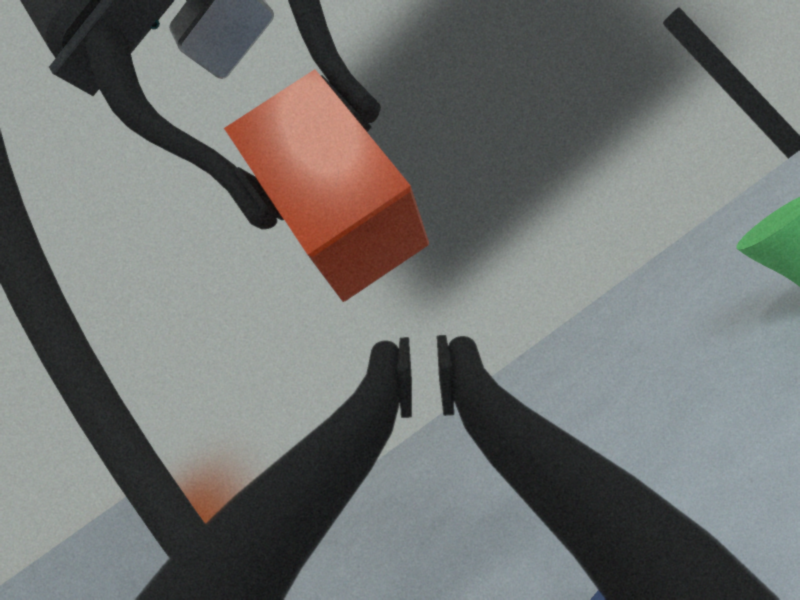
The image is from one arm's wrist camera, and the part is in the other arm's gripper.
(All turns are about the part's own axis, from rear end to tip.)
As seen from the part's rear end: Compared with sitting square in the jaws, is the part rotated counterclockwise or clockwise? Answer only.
counterclockwise
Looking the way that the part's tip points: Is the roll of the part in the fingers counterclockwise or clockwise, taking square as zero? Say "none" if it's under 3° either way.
counterclockwise
